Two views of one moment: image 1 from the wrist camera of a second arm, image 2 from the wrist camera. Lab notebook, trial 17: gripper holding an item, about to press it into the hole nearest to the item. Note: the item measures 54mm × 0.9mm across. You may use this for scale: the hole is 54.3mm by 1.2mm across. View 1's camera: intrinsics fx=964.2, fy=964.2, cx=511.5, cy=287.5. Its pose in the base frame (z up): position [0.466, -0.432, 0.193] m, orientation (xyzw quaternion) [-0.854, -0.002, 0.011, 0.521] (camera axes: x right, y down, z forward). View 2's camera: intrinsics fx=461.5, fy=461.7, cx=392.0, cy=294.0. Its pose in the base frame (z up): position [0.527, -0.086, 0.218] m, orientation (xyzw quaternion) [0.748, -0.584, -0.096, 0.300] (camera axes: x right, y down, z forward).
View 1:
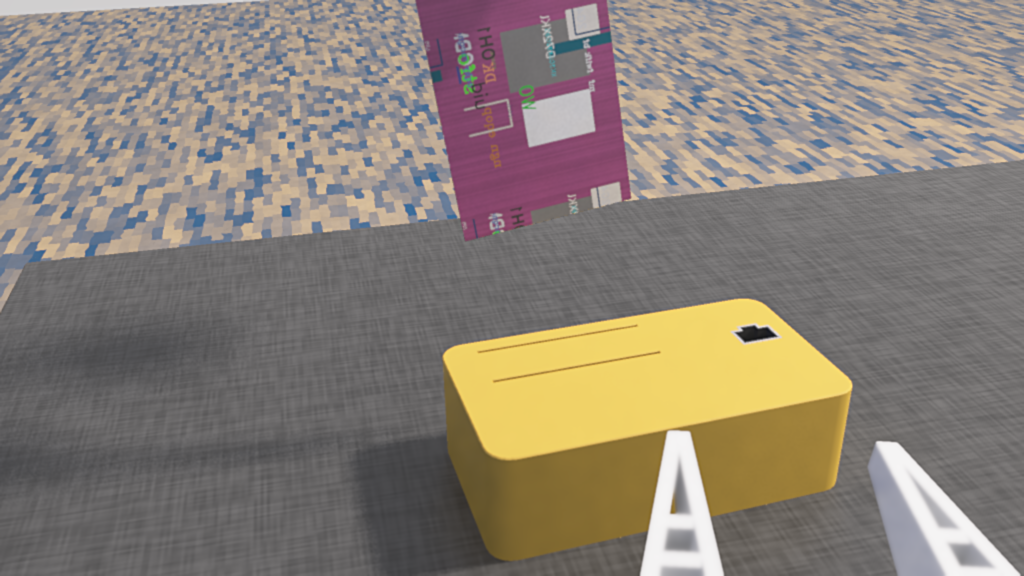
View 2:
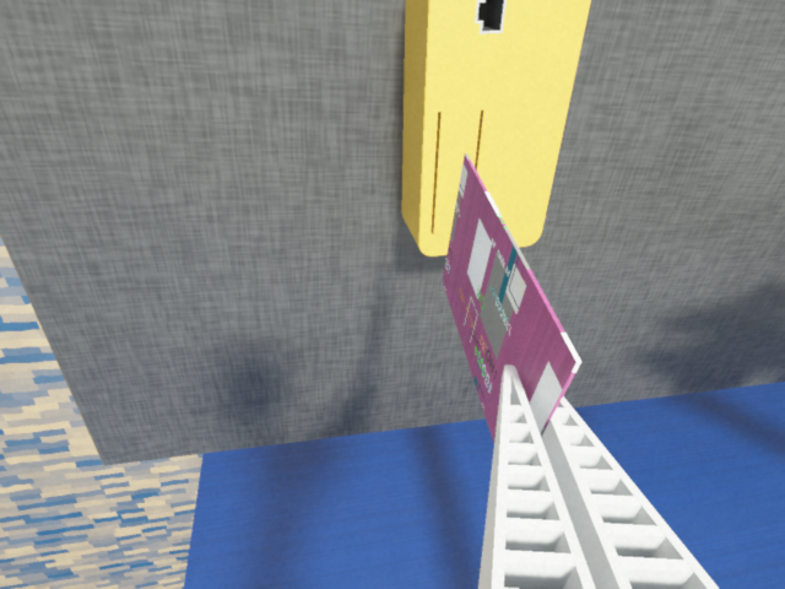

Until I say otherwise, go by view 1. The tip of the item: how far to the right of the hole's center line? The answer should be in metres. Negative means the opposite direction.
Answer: -0.0032

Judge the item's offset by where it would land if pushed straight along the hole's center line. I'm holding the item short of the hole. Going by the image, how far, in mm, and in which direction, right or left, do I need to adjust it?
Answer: 3.2 mm, right

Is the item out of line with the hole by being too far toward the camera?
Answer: No

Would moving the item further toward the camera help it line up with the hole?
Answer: Yes

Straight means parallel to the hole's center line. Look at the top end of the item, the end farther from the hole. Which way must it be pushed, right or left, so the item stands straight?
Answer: Right

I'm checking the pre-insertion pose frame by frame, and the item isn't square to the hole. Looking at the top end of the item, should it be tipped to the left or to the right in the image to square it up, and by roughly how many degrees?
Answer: To the right, about 9°

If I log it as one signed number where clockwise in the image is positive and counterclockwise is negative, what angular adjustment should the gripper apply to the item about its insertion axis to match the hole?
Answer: -2°

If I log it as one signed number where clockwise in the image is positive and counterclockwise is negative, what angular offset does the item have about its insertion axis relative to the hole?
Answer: 2°

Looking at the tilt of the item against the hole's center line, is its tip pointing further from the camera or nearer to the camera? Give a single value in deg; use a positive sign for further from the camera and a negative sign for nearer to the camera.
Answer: -2

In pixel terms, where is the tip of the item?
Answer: (549, 219)

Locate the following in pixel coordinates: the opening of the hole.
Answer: (558, 338)

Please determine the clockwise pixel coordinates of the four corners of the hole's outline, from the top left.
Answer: (480, 350), (633, 324), (634, 326), (481, 352)

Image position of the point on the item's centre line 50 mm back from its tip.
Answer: (522, 58)

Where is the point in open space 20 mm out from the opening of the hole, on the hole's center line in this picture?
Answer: (559, 283)

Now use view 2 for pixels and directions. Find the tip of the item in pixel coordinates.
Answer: (453, 223)

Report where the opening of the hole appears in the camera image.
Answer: (435, 178)

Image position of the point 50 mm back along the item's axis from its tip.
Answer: (493, 323)

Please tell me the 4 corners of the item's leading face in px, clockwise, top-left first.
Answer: (463, 157), (466, 157), (444, 278), (442, 278)

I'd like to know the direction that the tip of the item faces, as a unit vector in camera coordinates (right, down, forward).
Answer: [-0.13, -0.67, 0.73]

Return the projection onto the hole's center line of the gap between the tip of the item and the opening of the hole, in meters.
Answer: 0.0397 m

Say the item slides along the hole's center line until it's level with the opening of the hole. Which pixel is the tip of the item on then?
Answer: (424, 183)

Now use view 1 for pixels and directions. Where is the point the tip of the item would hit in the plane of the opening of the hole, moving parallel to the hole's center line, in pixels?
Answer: (549, 331)
